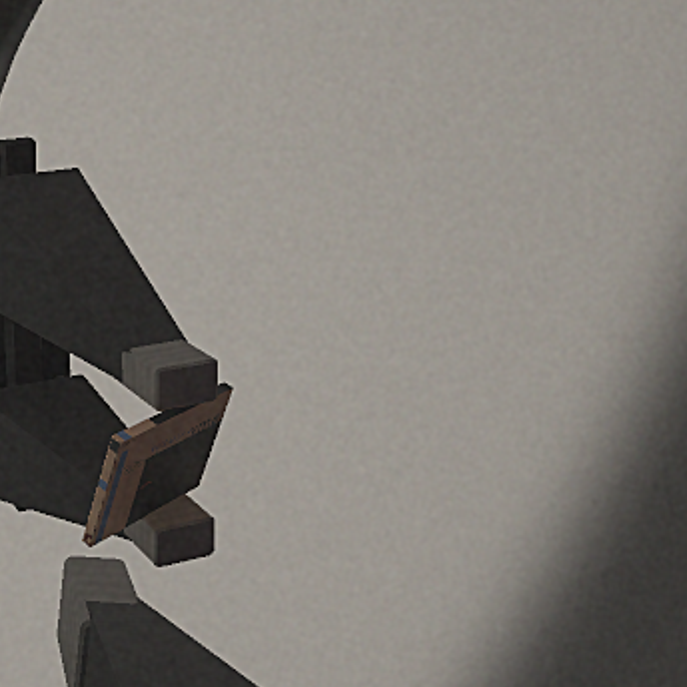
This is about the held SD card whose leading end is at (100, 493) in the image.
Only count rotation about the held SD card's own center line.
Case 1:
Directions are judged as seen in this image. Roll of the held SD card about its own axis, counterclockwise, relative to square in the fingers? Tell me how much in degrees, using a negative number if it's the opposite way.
-18

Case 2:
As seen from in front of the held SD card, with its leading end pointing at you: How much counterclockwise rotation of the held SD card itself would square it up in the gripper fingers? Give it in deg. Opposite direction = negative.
18

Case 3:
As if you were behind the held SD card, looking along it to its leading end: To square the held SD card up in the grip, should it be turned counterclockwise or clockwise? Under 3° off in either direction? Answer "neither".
Clockwise
